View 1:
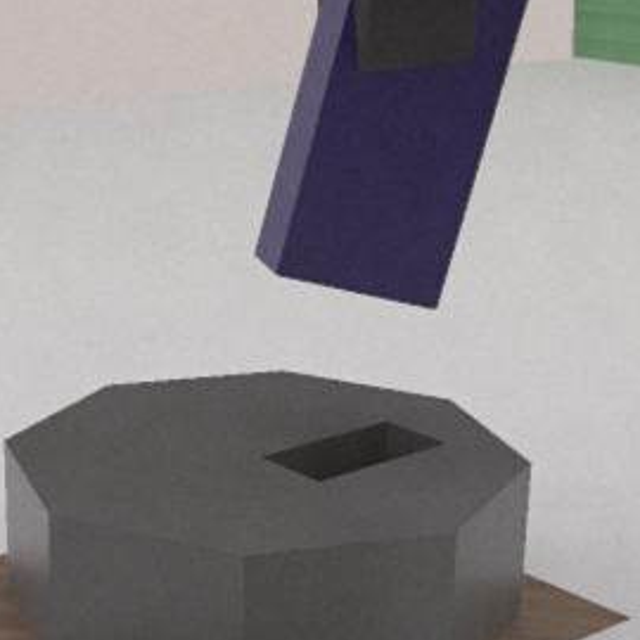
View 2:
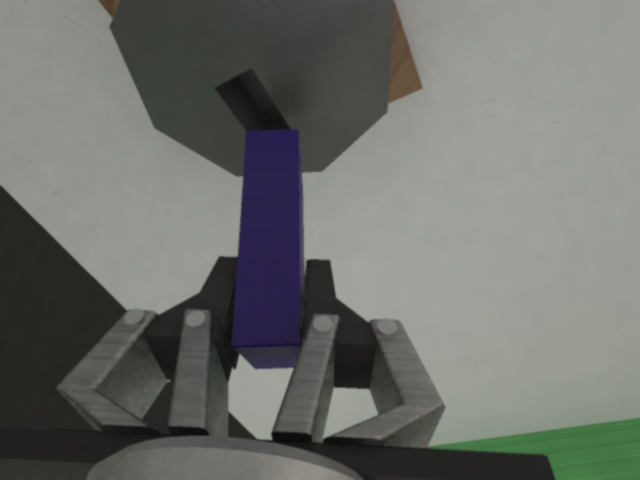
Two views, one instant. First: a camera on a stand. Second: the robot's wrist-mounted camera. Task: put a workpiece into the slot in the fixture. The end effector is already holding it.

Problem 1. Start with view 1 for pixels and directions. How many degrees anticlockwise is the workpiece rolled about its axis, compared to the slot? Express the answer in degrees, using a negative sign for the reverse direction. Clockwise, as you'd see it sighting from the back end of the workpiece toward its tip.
-26
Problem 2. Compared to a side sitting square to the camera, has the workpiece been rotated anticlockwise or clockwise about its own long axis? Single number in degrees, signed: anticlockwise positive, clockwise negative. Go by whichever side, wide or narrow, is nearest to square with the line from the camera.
+20
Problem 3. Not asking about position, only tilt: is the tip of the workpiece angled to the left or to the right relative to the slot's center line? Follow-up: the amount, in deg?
Left, 14°
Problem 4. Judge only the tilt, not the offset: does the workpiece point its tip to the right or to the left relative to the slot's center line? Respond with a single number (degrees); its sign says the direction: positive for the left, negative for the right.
+14
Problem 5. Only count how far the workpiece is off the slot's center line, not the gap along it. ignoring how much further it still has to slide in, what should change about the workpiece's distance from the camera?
make it closer
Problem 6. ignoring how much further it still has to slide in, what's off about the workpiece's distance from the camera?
it's too far
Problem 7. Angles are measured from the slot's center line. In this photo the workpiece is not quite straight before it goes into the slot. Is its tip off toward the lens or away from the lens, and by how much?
Toward the lens, 6°
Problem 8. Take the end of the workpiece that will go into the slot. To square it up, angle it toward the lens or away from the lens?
Away from the lens
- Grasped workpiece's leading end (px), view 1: (344, 283)
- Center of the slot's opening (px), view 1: (354, 450)
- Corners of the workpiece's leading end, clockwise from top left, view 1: (256, 257), (407, 291), (433, 310), (277, 276)
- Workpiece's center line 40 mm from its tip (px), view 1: (398, 91)
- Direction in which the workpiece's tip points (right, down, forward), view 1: [-0.26, 0.92, 0.29]
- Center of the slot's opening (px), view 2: (258, 115)
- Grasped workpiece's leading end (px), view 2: (277, 162)
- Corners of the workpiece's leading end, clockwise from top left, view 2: (247, 130), (297, 129), (301, 188), (262, 189)
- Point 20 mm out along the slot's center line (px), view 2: (252, 142)
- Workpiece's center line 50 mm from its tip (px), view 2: (275, 292)
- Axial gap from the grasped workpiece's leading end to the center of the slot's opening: 32.5 mm
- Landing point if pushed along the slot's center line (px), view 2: (282, 114)
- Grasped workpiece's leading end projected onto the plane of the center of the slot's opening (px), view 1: (339, 433)
